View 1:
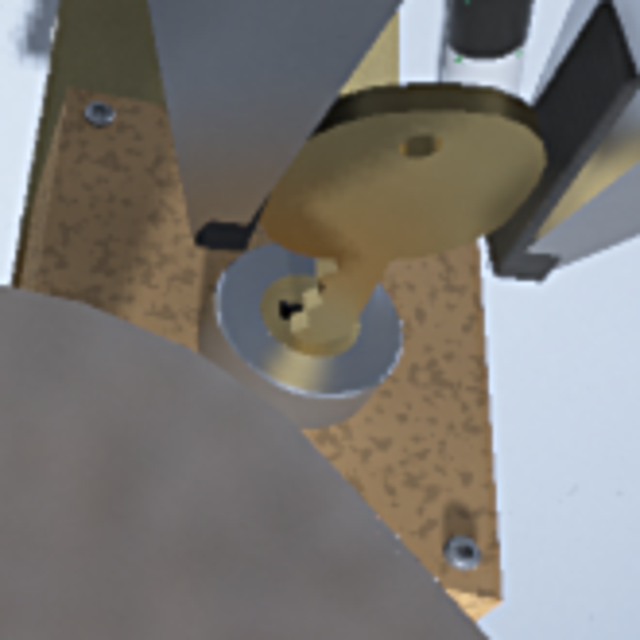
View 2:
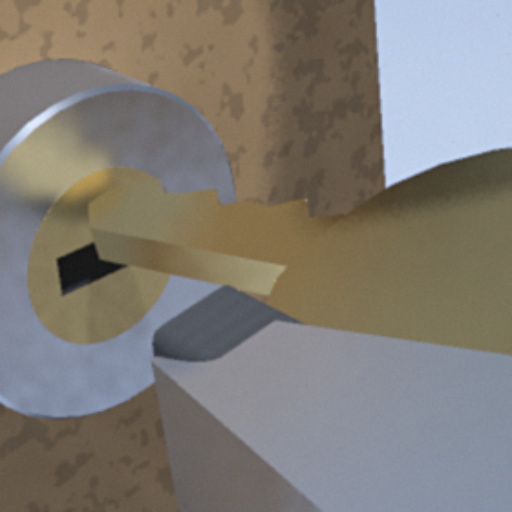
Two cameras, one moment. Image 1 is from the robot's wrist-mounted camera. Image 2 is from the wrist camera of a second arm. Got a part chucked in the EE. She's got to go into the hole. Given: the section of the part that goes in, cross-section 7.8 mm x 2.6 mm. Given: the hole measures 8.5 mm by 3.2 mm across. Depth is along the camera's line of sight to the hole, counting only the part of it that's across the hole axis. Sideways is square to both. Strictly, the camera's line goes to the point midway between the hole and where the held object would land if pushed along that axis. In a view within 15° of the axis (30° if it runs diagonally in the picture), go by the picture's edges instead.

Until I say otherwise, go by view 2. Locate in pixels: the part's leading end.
[105, 210]
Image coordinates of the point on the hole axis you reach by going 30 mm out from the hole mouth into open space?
[399, 416]
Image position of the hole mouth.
[105, 256]
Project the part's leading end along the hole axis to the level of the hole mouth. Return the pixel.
[99, 207]
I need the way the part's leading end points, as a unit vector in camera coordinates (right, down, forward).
[-0.67, -0.07, 0.74]
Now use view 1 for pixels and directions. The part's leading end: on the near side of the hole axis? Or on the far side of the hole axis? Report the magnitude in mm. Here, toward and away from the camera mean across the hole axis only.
near side, 3.7 mm
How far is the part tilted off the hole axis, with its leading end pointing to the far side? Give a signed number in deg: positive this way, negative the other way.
10
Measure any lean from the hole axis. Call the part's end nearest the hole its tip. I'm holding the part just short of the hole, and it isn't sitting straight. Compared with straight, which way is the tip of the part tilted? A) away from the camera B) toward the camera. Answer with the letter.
A
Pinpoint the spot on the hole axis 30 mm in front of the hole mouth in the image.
[410, 164]
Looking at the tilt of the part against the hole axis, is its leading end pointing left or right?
right
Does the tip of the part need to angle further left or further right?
Further left
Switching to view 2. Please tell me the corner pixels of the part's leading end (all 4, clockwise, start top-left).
[88, 203], [111, 187], [121, 218], [99, 233]
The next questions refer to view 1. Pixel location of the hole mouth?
[310, 315]
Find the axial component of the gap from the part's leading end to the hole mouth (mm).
0.8 mm
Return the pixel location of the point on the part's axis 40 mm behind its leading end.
[407, 154]
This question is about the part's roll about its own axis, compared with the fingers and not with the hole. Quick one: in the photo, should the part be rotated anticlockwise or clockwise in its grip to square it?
It should be rotated clockwise in its grip.
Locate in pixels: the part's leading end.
[311, 335]
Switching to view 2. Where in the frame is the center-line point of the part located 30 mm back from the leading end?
[443, 272]
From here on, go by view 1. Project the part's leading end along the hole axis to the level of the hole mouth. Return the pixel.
[309, 338]
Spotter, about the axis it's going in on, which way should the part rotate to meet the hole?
Clockwise
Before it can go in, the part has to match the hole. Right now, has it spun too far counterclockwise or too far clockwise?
counterclockwise
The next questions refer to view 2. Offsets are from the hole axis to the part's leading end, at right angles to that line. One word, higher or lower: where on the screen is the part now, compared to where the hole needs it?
higher
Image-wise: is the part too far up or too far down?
Too far up
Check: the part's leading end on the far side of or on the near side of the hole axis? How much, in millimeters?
near side, 2.8 mm
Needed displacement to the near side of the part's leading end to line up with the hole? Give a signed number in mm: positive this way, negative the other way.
-2.8
